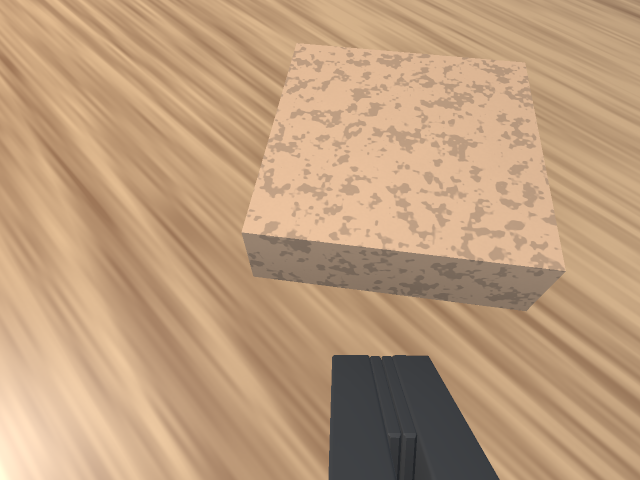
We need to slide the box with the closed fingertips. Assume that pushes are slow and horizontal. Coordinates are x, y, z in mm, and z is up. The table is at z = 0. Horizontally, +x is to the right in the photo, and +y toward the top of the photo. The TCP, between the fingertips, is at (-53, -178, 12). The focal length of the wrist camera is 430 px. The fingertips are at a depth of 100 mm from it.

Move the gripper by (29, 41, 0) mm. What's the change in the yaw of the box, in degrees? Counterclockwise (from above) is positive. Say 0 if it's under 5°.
15

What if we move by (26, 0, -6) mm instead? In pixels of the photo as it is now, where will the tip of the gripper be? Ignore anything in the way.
(483, 407)

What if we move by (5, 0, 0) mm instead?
(402, 401)

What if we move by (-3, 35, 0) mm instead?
(359, 268)
